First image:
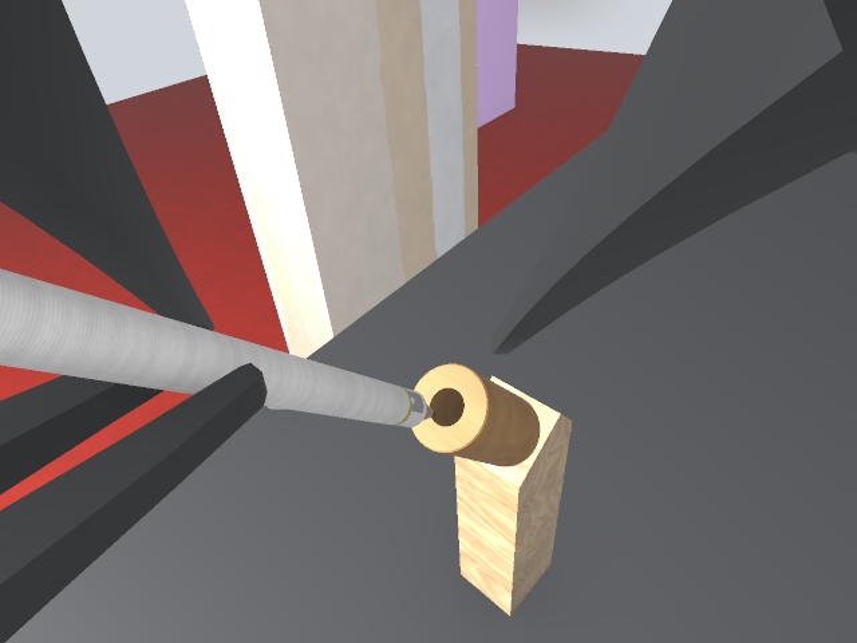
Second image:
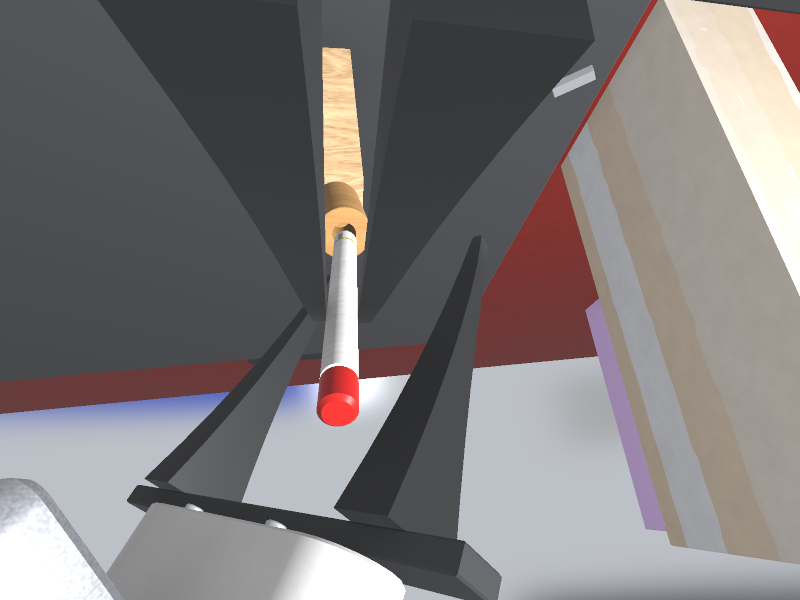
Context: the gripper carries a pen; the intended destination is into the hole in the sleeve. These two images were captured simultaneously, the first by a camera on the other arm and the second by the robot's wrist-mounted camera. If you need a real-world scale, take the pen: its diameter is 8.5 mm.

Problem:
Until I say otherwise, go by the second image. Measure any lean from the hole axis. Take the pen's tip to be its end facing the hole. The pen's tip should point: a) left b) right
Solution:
a
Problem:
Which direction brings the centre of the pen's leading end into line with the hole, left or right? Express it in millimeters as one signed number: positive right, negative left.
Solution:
-1
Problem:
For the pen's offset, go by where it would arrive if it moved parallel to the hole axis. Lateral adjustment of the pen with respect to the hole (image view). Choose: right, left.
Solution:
Left
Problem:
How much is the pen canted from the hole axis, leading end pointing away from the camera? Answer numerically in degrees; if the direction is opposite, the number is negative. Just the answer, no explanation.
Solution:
3
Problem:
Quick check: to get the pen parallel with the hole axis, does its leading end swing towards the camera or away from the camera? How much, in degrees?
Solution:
towards, 3°
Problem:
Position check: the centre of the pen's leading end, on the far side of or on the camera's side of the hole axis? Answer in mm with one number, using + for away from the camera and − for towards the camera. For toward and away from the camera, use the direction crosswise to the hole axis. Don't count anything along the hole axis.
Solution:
-3
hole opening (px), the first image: [446, 407]
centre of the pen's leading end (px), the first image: [434, 414]
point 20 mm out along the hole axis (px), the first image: [406, 391]
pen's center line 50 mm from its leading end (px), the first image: [316, 387]
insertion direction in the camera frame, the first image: [0.49, 0.30, 0.82]
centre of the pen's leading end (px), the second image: [345, 230]
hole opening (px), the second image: [344, 234]
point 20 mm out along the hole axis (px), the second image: [348, 252]
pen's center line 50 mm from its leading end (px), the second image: [343, 280]
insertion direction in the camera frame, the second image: [-0.19, -0.48, 0.86]
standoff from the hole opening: 3 mm
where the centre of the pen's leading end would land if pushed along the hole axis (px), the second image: [345, 227]
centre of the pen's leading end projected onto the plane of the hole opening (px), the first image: [439, 416]
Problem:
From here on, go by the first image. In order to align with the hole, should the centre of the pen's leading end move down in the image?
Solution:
no
